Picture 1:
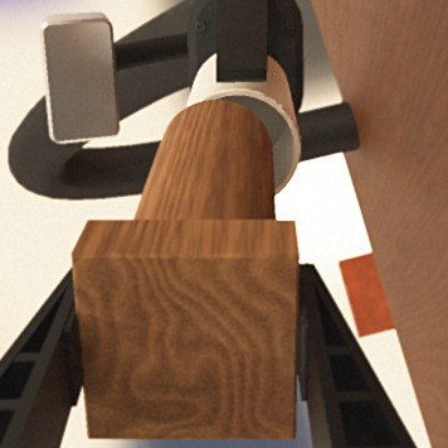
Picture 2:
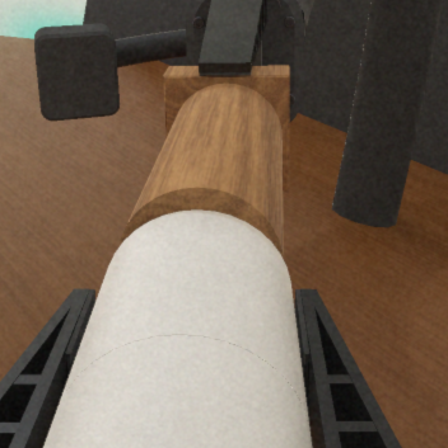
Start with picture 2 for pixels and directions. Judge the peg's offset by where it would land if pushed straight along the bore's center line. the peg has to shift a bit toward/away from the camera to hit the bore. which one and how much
away, 5.9 mm
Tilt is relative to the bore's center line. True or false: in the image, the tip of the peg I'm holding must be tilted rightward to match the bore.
True
